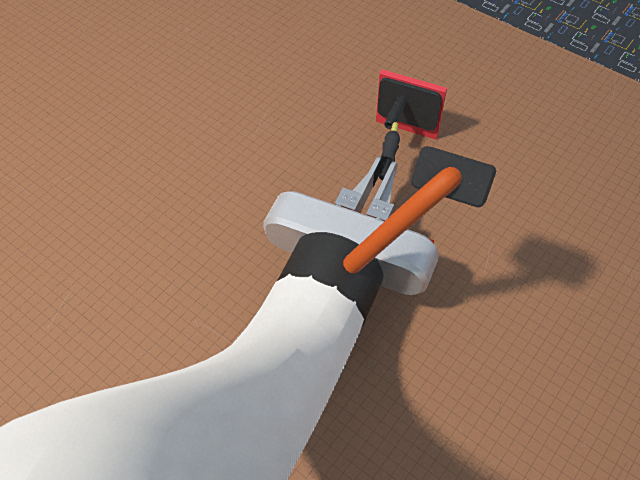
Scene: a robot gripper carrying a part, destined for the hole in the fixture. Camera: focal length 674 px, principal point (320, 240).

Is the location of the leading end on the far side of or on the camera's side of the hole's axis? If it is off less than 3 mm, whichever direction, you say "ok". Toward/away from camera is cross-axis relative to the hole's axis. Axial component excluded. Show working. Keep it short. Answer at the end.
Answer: Leading end at (395, 124), hole at (389, 125)
Gap along the axis ≈ 0.5 mm
Pushed straight in, it lands at (395, 123)
Its miss has a component of 4.6 px towards the camera
Scale that way ≈ 0.75 px/mm
Offset = 4.6 / 0.75 = 6.1 mm
So: camera's side
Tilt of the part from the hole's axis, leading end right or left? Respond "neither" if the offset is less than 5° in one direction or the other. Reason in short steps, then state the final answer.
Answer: Leading end at (395, 124)
50 mm back along its center line: (385, 168)
If it were straight, that would be at (375, 164)
The difference has a component of 10.4 px right
At about 1.18 px/mm, that's 10.4 / 1.18 = 8.8 mm
Its rear end leans asin(8.8 / 50) = 10° that way, so its leading end points left
So: left
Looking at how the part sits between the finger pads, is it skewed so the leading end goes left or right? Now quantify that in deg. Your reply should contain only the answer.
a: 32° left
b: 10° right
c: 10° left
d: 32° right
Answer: c
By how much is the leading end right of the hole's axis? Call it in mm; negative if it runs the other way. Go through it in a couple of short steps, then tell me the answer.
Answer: Leading end at (395, 124), hole at (389, 125)
Gap along the axis ≈ 0.5 mm
Pushed straight in, it lands at (395, 123)
Its miss has a component of 5.2 px right
Scale that way ≈ 1.12 px/mm
Offset = 5.2 / 1.12 = 4.6 mm
So: 4.6
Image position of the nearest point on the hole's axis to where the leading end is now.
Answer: (388, 126)
